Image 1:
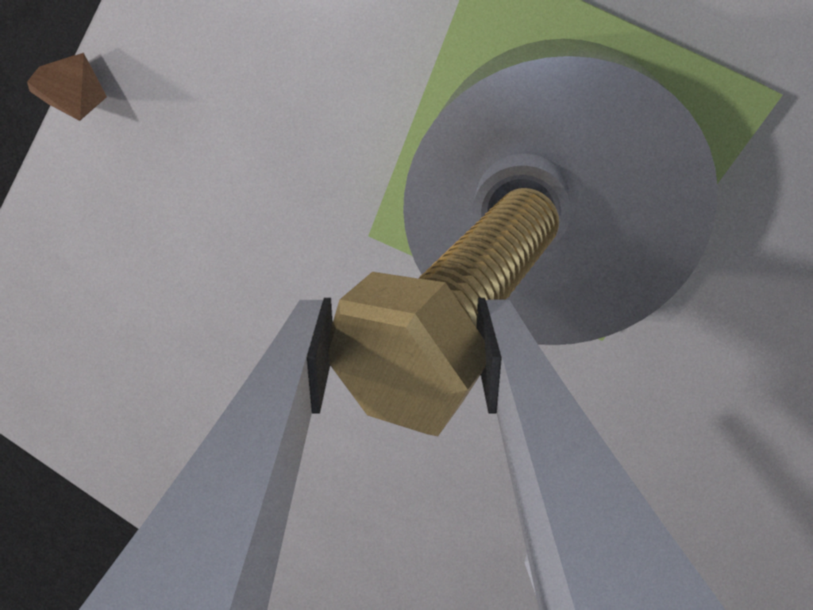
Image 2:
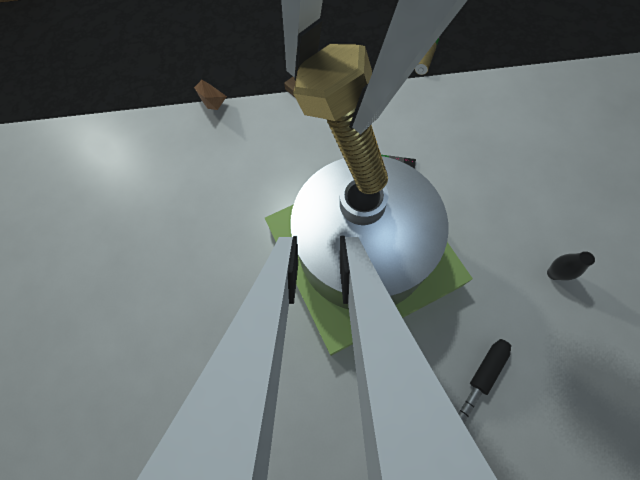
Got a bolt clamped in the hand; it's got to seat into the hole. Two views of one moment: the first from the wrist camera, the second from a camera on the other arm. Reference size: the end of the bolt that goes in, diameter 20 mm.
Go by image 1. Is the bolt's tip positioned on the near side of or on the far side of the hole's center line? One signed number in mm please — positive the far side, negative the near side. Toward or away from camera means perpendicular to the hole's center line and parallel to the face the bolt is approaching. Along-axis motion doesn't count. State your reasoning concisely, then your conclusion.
Image 1: leading end at (528, 218), hole at (520, 213)
Image 2: leading end at (372, 181), hole at (363, 194)
Let g be the gap along the axis, d the offset away from image 1's camera, and s the offset to the right in image 1
s ≈ 2.5 mm
In image 1 it looks 1.4 mm out along the axis: 0.36 g + 0.93 d - 0.02 s = 1.4
In image 2 it looks 8.4 mm out along the axis: 0.49 g - 0.76 d - 0.43 s = 8.4
Solving: g = 13.6 mm, d = -3.7 mm
Final answer: -3.7
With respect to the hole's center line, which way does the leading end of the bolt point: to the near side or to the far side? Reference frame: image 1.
Near side
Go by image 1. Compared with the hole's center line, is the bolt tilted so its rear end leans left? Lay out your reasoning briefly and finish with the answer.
Leading end at (528, 218)
50 mm back along its center line: (449, 304)
If it were straight, that would be at (524, 300)
The difference has a component of 76.0 px left
At about 4.37 px/mm, that's 76.0 / 4.37 = 17.4 mm
Its rear end leans asin(17.4 / 50) = 20° that way, so its leading end points right
Final answer: Yes
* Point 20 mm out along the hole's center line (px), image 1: (518, 237)
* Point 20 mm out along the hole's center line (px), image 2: (366, 177)
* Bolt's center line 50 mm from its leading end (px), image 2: (347, 117)
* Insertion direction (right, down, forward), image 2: [0.05, 0.37, 0.93]
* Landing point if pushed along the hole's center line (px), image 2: (370, 192)
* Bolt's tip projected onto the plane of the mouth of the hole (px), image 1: (529, 202)
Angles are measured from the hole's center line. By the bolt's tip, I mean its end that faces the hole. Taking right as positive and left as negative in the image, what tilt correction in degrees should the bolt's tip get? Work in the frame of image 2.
-20°
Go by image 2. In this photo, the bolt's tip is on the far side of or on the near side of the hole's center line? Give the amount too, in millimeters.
Far side, 2.1 mm
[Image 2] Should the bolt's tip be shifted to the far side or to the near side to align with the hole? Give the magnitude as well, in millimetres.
Near side, 2.1 mm
